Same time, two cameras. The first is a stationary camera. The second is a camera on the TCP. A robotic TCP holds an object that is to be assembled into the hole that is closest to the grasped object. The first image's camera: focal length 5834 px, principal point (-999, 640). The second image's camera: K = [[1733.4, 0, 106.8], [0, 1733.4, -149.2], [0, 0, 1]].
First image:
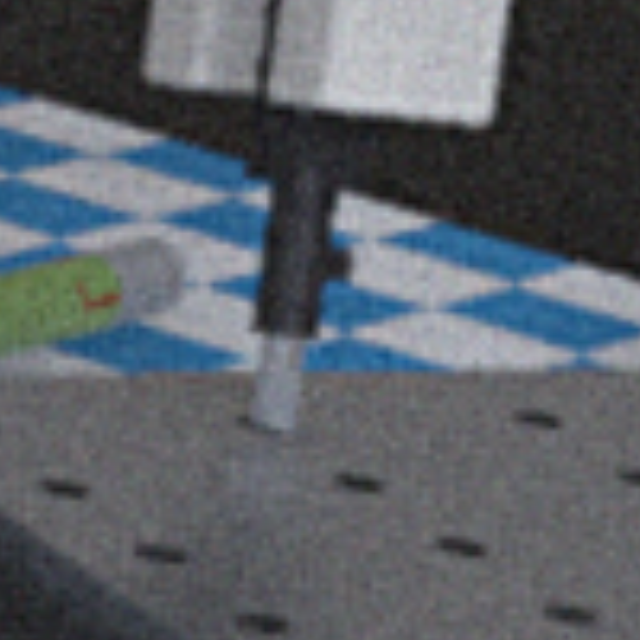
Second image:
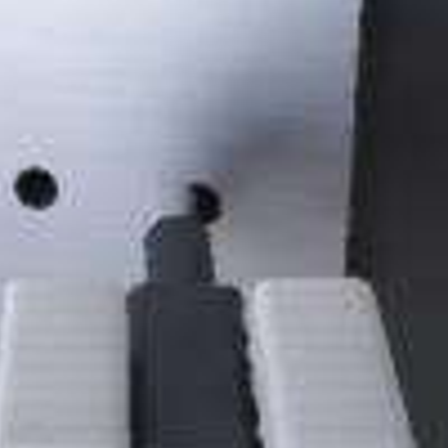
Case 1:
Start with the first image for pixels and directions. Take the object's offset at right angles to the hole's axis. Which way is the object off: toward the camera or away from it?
Toward the camera, 2.2 mm.
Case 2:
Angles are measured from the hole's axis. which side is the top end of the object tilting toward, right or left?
left
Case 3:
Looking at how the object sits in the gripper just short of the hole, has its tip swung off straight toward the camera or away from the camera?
Its tip has swung 11.7° toward the camera.
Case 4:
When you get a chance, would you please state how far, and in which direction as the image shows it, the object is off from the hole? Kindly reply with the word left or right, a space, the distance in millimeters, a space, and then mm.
right 1.0 mm
